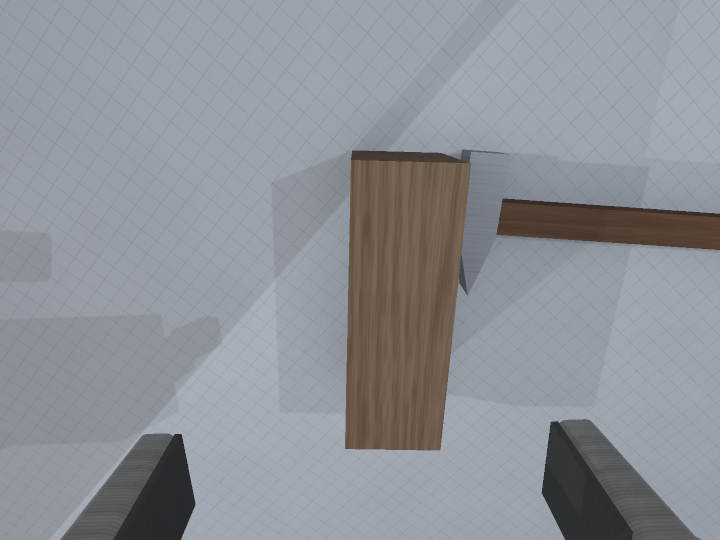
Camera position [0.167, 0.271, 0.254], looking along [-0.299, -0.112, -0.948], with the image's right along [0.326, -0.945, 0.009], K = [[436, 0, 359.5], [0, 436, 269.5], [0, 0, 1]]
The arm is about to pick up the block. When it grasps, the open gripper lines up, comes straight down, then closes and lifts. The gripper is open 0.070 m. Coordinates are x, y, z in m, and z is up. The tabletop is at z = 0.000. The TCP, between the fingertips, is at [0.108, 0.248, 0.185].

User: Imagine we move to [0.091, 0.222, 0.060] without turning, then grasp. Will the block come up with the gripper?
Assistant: Yes.

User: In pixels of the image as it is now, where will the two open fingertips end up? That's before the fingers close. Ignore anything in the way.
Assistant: [328, 315] and [471, 310]

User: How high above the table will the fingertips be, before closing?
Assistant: 0.060 m
